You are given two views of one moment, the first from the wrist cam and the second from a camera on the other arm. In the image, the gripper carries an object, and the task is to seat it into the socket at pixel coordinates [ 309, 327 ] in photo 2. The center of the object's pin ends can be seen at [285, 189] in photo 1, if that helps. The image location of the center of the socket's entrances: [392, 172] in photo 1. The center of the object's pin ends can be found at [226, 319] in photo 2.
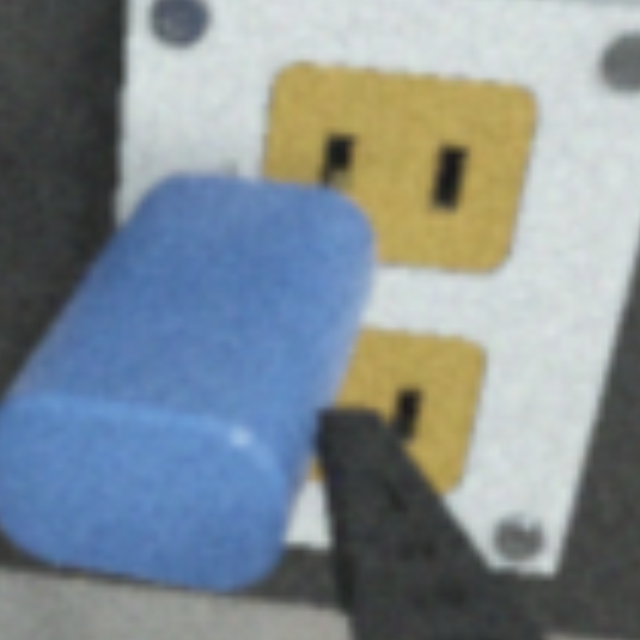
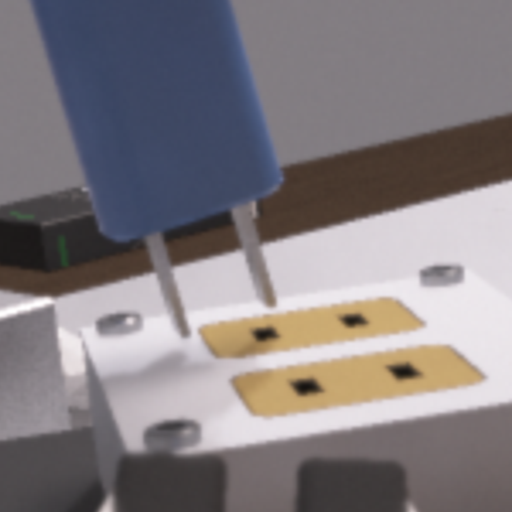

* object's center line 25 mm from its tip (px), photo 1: [235, 289]
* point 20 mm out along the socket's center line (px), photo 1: [395, 254]
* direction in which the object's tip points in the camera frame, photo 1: [0.27, -0.52, 0.81]
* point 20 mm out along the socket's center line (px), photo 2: [292, 188]
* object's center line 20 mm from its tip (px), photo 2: [185, 184]
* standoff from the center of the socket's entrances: 3.3 mm
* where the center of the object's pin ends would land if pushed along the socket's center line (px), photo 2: [228, 342]
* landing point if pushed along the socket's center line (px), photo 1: [286, 177]

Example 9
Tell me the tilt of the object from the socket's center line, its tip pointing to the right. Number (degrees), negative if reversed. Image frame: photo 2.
9

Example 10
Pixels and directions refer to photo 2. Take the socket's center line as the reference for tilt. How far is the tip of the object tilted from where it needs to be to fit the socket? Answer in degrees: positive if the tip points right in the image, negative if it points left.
+9°

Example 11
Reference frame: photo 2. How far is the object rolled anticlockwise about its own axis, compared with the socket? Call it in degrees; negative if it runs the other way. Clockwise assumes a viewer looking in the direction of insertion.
4

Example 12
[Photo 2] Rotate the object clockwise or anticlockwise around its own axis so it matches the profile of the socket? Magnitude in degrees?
4° clockwise

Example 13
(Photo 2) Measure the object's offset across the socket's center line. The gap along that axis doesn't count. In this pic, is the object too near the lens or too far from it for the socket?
Too near

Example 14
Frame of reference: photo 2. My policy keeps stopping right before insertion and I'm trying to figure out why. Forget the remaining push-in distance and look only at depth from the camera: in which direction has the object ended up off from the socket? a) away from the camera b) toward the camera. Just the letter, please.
b

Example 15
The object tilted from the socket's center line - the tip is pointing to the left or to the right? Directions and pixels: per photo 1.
right

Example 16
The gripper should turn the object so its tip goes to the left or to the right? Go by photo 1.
So the tip goes to the left.
